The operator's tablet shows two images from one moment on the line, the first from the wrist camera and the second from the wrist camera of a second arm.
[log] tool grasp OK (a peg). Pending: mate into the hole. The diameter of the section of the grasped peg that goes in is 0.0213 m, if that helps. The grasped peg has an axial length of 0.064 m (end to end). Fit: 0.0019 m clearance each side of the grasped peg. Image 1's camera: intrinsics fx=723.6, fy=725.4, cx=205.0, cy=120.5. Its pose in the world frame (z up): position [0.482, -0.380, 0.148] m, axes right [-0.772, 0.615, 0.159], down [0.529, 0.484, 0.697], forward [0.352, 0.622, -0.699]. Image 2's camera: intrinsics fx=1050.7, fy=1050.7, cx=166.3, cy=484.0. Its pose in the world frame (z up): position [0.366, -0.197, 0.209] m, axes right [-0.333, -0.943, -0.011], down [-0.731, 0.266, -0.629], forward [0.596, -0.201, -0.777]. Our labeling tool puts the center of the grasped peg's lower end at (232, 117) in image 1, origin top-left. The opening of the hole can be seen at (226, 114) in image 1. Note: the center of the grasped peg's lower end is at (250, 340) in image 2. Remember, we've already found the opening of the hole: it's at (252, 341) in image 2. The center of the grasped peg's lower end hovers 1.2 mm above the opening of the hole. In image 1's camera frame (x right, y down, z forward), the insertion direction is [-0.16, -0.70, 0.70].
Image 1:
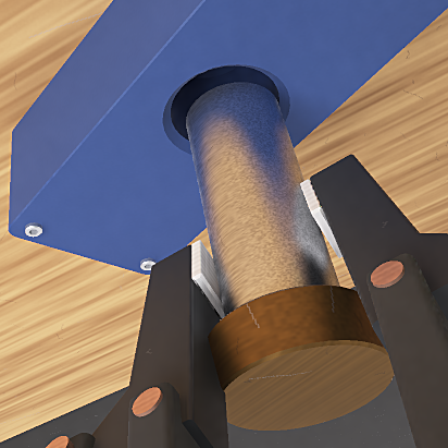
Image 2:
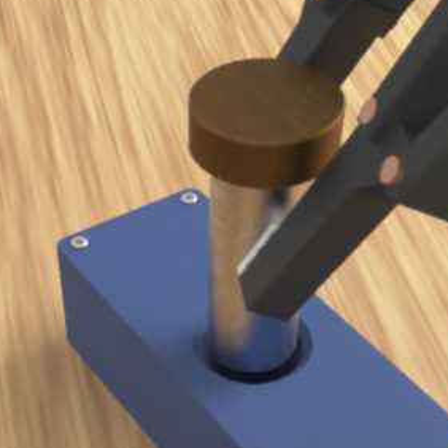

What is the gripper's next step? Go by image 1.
It's lined up and straight, so slide it straight in.
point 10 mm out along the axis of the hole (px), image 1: (235, 146)
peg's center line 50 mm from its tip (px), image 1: (286, 316)
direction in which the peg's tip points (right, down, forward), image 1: [-0.16, -0.70, 0.70]
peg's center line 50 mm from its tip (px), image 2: (262, 159)
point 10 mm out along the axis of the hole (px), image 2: (254, 309)
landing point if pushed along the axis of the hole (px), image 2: (250, 344)
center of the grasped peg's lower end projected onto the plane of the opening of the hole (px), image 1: (231, 114)
